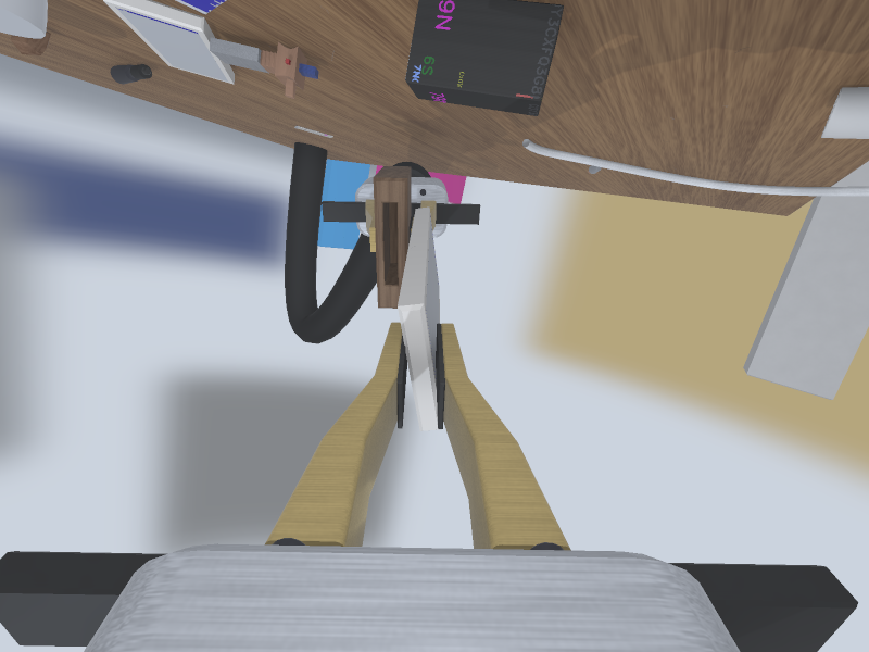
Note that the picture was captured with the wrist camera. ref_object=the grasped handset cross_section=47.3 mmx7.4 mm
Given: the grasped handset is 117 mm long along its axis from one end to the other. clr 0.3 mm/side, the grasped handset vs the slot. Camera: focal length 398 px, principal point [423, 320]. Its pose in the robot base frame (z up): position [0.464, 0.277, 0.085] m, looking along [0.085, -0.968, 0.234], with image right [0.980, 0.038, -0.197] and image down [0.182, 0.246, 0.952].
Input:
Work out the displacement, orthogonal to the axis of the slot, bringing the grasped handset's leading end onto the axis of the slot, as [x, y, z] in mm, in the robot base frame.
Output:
[-21.0, -0.8, 3.3]
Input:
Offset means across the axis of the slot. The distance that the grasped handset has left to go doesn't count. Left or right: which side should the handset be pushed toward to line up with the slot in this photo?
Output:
left
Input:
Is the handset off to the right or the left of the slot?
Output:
It's off to the right.
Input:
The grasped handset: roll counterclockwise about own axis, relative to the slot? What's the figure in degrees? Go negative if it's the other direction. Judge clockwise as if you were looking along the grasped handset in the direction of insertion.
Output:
8.4
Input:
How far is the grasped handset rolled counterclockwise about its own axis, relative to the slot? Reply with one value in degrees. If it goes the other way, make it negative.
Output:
8.4
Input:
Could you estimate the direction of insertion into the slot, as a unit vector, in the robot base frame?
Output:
[0.00, -0.98, -0.22]
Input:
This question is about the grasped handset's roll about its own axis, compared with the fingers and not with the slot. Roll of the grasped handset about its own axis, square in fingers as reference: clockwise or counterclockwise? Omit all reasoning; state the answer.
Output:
counterclockwise
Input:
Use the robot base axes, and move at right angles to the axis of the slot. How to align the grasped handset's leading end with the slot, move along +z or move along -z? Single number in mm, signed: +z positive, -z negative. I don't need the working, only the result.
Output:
3
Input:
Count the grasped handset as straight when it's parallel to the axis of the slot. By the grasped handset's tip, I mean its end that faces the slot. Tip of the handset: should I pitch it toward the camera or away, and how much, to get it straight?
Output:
Away, 2.2°
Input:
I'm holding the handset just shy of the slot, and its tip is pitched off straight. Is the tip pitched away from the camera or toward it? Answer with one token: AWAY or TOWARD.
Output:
TOWARD
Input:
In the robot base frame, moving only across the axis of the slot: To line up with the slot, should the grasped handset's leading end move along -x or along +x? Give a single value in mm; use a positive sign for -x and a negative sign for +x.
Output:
21
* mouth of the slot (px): [390, 246]
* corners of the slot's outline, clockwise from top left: [382, 202], [397, 203], [398, 285], [384, 285]
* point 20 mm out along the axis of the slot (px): [387, 256]
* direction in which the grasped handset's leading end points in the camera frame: [0.03, -0.48, 0.88]
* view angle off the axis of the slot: 17.0°
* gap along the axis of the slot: 4 mm
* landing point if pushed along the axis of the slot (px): [428, 247]
